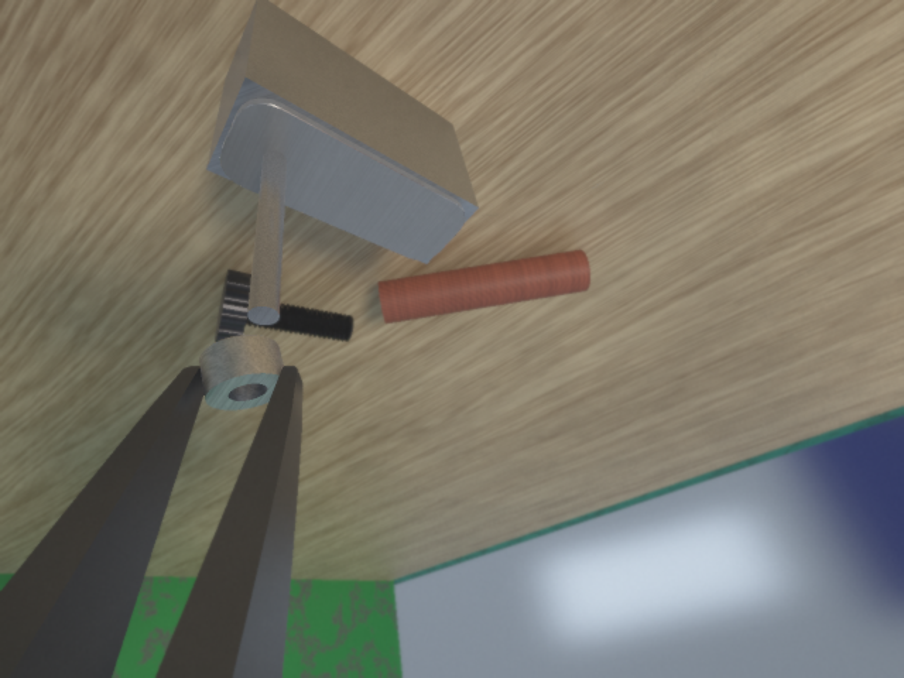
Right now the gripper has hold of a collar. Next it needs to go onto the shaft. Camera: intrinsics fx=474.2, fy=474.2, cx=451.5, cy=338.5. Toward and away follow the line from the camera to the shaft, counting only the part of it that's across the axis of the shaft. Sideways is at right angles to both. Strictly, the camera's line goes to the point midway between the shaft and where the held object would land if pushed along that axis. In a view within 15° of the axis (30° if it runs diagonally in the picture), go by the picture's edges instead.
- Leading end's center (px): (240,354)
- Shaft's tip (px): (263,316)
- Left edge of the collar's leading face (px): (199,359)
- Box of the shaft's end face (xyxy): [247, 306, 279, 325]
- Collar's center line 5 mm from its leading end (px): (244,375)
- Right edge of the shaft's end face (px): (279,317)
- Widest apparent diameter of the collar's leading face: 81 px
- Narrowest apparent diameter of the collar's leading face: 37 px
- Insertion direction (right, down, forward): [-0.17, -0.80, 0.57]
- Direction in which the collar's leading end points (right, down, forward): [-0.35, -0.84, 0.42]
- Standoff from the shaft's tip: 9.2 mm
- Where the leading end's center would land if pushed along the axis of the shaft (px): (244,319)
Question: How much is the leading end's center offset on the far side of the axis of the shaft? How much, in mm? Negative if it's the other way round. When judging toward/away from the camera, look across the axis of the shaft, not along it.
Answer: 2.0
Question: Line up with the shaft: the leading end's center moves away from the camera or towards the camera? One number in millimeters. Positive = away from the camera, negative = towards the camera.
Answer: -2.0
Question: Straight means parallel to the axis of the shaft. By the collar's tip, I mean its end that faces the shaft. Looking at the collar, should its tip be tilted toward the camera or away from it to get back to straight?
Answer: away
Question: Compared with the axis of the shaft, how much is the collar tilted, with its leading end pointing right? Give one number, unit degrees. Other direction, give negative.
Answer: -13.4
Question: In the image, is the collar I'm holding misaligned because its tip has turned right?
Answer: No
